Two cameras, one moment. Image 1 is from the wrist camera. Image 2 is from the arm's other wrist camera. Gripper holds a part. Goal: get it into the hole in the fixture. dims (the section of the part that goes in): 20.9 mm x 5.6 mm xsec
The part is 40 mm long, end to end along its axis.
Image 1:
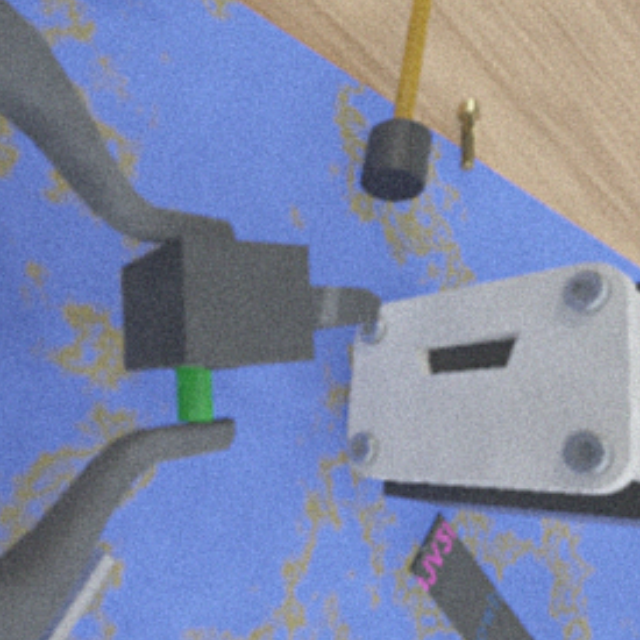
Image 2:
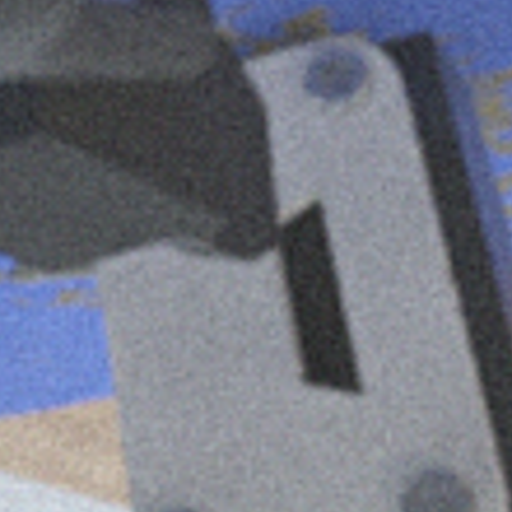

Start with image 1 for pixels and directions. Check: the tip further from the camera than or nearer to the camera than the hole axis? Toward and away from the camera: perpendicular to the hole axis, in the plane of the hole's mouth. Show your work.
Image 1: tip at (356,313), hole at (462,355)
Image 2: tip at (258,179), hole at (310,294)
Let g be the gap along the axis, d the offset away from image 1's camera, and s the offset downward in image 1
s ≈ -0.2 mm
In image 1 it looks 18.6 mm out along the axis: 0.61 g + 0.79 d = 18.6
In image 2 it looks -6.4 mm across the axis (down is positive): -0.95 d + 0.32 s = -6.4
Solving: g = 21.9 mm, d = 6.7 mm
=> Further
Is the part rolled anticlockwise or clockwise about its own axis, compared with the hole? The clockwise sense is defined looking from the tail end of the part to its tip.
Clockwise
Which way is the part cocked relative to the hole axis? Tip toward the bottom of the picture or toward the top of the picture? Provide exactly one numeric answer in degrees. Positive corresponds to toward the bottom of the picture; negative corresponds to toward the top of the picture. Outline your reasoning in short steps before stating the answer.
Tip at (356,313)
30 mm back along its center line: (207,310)
If it were straight, that would be at (220,261)
The difference has a component of 51.2 px toward the bottom of the picture
At about 6.5 px/mm, that's 51.2 / 6.5 = 7.9 mm
Its tail end leans asin(7.9 / 30) = 15° that way, so its tip points toward the top of the picture
=> -15
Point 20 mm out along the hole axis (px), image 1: (390,327)
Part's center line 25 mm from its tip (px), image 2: (78,88)
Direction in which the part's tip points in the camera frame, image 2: [0.71, 0.33, 0.63]
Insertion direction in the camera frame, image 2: [0.51, 0.30, 0.81]
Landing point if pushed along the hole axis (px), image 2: (326,231)
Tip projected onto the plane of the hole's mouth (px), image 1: (435,343)
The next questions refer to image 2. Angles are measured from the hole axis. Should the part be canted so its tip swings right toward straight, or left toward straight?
Left
